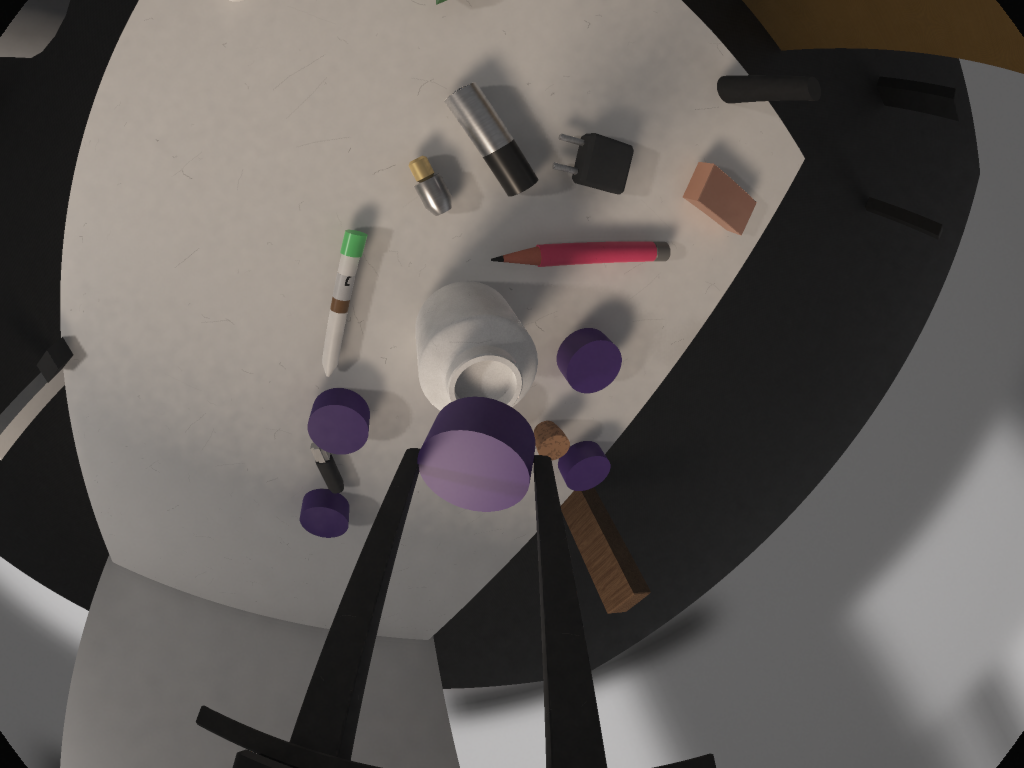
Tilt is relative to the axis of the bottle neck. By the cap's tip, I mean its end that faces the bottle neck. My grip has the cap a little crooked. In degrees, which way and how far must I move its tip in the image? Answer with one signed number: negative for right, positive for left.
22°
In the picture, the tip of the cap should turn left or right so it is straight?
left
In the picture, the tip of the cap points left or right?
right
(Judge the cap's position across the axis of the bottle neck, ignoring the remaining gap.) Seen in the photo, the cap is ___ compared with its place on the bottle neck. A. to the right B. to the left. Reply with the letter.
B
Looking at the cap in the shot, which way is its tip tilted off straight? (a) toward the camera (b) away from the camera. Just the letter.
b
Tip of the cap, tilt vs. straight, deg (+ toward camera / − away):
-6°
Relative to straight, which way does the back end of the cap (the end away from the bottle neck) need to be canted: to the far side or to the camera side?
Far side
